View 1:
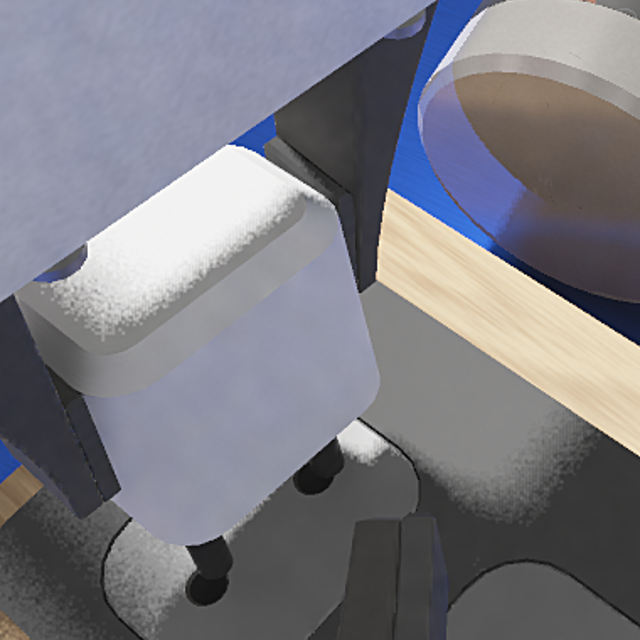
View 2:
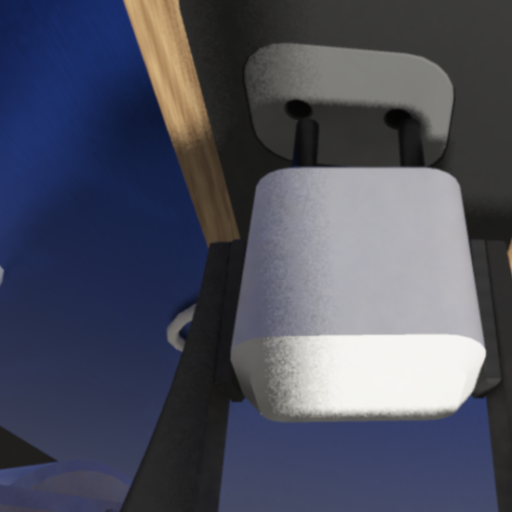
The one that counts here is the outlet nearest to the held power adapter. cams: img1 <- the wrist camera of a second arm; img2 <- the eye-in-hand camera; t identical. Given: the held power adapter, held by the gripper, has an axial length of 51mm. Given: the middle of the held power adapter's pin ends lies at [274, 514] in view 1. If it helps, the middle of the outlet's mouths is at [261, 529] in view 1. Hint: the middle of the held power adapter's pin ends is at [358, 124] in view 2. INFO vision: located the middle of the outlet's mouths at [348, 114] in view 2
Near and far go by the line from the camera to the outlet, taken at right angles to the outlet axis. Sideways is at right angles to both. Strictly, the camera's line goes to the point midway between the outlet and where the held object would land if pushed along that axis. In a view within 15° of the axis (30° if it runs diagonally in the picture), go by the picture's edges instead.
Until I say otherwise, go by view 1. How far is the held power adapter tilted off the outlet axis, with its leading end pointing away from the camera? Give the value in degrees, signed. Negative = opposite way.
-3
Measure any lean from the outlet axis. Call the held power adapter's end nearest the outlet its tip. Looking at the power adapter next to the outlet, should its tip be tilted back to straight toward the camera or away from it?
Its tip should be tilted back away from the camera.
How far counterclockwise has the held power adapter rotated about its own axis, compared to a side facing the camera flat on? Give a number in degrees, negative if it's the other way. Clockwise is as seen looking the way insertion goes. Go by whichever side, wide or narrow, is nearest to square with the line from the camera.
23
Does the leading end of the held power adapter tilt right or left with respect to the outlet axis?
Left
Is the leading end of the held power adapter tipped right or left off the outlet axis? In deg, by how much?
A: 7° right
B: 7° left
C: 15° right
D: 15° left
B
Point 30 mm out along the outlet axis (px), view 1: [176, 416]
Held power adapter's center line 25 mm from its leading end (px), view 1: [226, 397]
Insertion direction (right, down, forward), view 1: [0.09, 0.54, 0.83]
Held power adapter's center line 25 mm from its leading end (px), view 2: [358, 233]
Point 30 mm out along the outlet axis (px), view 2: [320, 248]
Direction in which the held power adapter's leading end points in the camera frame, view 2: [-0.02, -0.72, 0.69]
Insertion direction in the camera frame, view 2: [0.11, -0.73, 0.67]
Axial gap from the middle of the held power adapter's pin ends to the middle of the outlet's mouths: 1.6 mm
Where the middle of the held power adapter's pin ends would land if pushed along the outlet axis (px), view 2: [359, 118]
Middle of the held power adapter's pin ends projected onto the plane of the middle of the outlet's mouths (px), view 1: [278, 520]
